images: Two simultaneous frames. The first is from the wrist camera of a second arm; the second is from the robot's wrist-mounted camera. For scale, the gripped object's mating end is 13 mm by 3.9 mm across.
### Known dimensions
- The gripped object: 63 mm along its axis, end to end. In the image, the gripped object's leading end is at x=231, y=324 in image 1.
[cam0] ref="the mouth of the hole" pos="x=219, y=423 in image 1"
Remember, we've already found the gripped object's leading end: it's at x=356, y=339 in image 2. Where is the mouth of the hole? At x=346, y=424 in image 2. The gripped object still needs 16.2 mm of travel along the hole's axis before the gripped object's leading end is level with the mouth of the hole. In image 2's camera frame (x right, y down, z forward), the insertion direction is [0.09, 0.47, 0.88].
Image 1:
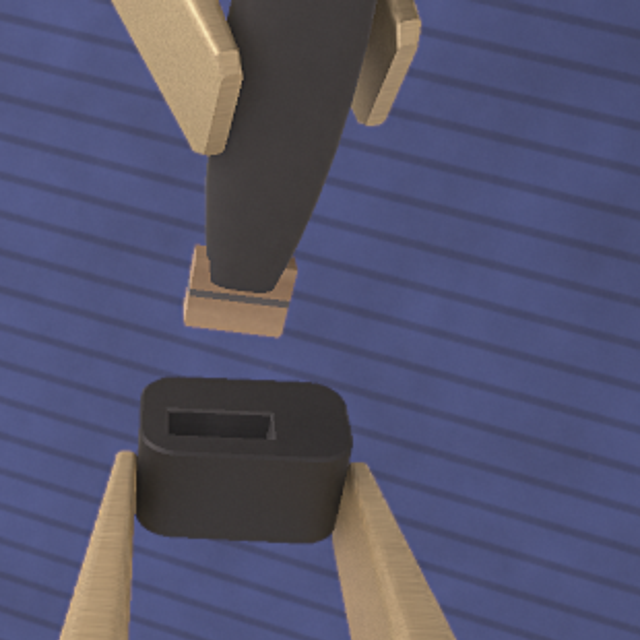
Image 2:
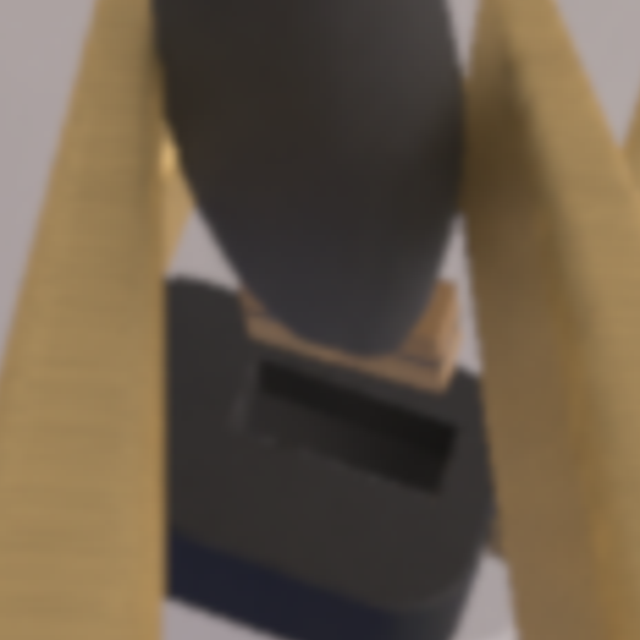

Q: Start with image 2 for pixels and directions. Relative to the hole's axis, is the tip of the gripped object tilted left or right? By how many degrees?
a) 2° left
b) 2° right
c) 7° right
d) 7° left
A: c
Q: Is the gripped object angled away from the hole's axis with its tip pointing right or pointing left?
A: right
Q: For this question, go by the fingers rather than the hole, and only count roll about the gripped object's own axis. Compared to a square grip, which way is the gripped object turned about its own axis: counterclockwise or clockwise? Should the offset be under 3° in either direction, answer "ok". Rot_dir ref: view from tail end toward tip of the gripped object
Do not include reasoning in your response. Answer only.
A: clockwise
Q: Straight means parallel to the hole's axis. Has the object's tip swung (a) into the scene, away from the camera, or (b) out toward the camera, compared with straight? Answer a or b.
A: a
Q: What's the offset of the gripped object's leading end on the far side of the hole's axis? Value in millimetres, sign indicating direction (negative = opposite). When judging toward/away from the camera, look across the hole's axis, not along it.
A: 0
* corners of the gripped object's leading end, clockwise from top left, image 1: x=184, y=312, x=275, y=323, x=278, y=337, x=185, y=325
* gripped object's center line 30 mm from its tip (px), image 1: x=281, y=97
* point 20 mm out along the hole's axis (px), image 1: x=233, y=301
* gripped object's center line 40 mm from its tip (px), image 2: x=306, y=64
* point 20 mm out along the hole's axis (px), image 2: x=362, y=310
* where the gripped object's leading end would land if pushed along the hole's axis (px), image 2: x=344, y=429
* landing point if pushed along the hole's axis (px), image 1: x=220, y=421
